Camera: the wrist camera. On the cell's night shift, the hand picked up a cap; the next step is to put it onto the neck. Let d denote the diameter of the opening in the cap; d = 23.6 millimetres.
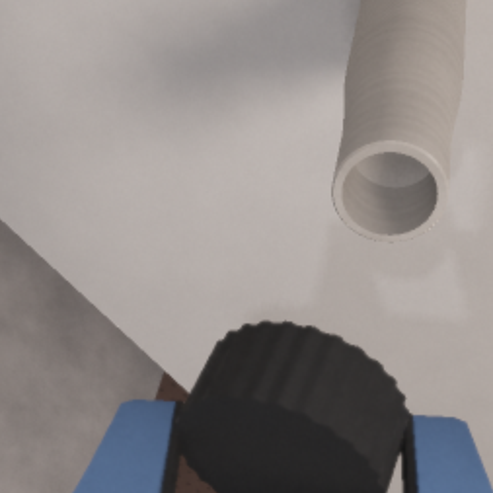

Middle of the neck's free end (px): (389, 195)

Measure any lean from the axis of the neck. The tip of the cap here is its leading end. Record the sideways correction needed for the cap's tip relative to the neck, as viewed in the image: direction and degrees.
Left, 10.6°

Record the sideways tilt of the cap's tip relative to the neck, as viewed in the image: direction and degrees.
Right, 10.6°
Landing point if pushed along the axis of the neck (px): (352, 151)
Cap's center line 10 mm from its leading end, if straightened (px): (296, 454)
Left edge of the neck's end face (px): (333, 188)

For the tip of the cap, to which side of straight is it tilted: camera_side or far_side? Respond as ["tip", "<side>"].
["tip", "camera_side"]

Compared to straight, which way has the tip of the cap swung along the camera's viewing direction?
Toward the camera
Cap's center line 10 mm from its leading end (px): (283, 453)

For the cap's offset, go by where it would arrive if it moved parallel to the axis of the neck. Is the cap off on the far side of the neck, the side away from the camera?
No

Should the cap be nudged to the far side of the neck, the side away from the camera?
Yes
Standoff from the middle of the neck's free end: 60 mm
